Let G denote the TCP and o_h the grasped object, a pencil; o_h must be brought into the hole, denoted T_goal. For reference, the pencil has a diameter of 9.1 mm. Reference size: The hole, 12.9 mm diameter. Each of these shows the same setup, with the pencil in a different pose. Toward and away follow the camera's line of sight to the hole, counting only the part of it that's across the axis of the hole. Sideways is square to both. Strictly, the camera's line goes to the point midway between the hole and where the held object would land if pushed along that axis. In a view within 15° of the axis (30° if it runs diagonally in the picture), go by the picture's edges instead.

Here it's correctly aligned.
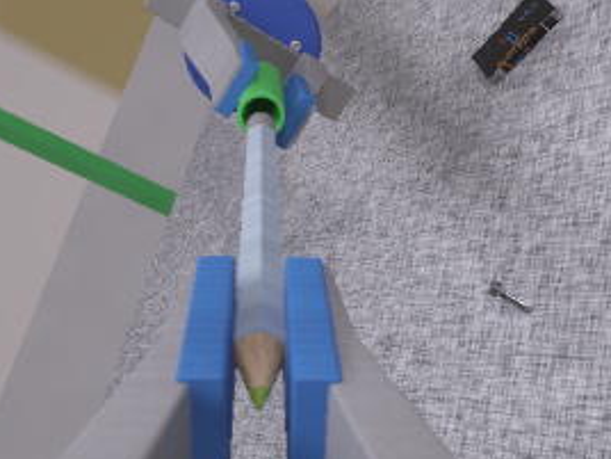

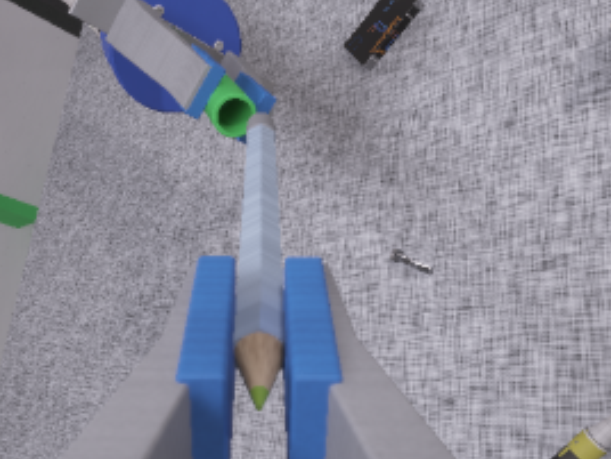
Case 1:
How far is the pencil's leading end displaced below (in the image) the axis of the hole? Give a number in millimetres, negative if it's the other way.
-4.5

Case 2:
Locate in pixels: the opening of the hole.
(235, 116)

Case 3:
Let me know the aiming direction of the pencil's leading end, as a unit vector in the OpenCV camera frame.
[-0.01, -0.39, 0.92]

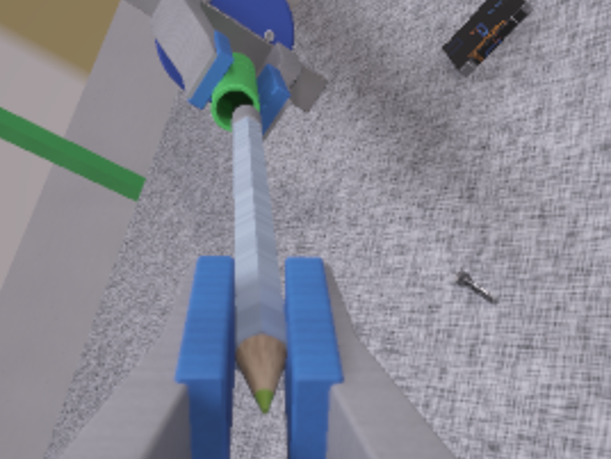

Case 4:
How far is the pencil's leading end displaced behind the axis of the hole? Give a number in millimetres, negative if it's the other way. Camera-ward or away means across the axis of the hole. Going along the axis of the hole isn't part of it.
0.0

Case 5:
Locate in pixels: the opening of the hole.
(235, 109)

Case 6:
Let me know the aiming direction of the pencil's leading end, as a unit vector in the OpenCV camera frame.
[-0.05, -0.41, 0.91]

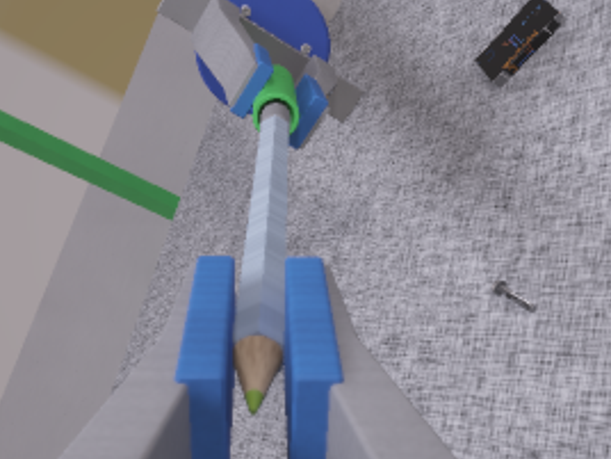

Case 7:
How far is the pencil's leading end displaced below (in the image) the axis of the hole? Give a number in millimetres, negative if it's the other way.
-5.1

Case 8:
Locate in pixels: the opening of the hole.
(275, 116)

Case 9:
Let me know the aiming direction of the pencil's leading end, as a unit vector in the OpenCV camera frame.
[0.03, -0.42, 0.91]

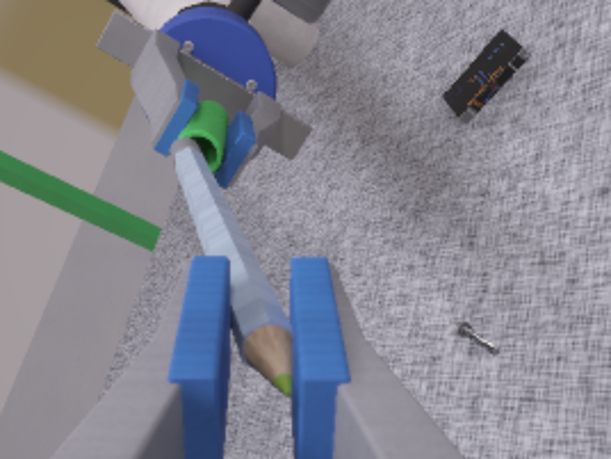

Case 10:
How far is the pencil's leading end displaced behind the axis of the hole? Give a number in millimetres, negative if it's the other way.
-1.6

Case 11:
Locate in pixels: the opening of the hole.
(197, 154)

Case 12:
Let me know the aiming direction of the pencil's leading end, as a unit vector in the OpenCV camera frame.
[-0.21, -0.32, 0.92]
